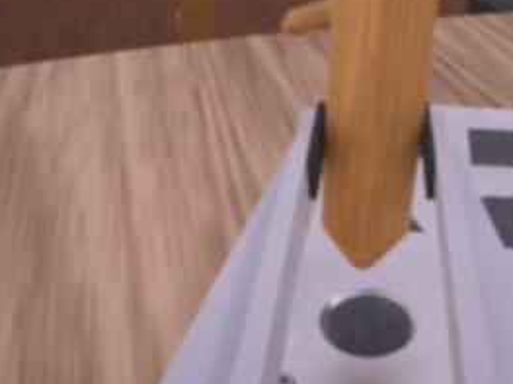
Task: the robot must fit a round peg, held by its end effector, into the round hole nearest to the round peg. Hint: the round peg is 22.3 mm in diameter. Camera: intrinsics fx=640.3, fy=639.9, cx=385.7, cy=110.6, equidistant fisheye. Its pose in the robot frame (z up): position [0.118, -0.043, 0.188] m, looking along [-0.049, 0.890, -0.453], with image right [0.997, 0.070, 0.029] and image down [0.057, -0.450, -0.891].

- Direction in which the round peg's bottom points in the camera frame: [-0.09, 0.89, 0.45]
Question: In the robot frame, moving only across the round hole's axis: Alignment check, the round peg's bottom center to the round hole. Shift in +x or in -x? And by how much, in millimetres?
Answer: 2 mm +x
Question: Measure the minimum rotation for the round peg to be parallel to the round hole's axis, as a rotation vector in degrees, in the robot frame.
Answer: [0, -3, 0]
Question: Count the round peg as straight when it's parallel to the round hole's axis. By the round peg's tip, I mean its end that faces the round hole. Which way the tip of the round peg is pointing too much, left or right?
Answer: It points too much to the left.
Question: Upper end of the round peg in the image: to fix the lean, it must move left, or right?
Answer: left
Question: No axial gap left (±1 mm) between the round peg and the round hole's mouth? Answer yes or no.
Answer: No
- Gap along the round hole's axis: 22 mm
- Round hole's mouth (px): (368, 321)
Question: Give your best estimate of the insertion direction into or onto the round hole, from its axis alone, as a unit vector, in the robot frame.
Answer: [0.00, 0.00, -1.00]
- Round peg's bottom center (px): (362, 261)
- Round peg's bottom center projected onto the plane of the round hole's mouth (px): (361, 319)
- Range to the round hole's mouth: 18.5 cm
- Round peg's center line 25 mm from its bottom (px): (368, 182)
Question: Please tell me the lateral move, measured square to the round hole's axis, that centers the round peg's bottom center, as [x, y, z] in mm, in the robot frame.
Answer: [2.1, -0.5, 0.0]
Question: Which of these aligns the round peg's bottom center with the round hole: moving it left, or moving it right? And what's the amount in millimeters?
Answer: 2 mm right
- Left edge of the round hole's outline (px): (324, 320)
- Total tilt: 3 degrees
